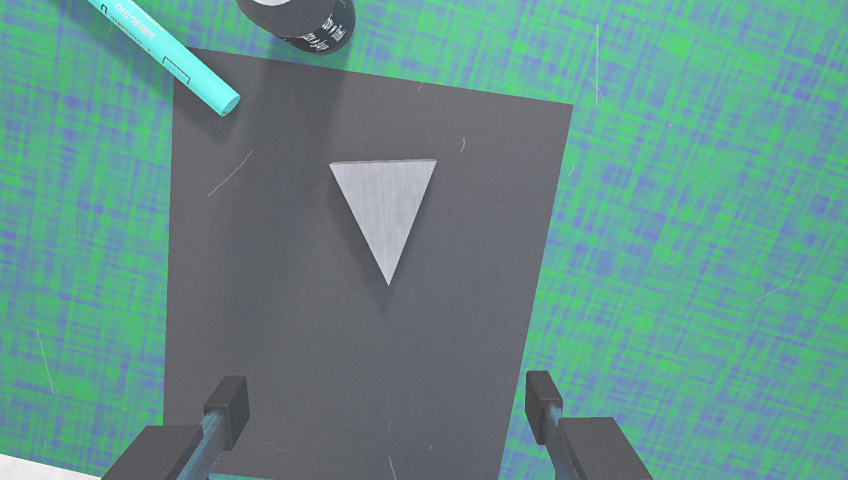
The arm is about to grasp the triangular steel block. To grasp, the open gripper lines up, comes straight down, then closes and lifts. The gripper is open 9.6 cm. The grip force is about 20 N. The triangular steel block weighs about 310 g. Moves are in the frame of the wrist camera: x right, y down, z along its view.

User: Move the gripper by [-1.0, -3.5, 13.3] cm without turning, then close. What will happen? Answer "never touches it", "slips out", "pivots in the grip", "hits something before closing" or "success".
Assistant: never touches it

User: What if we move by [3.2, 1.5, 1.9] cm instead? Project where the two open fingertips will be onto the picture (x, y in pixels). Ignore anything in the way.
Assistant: [348, 421] and [598, 417]

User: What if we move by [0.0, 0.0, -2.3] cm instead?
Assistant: [223, 419] and [539, 413]
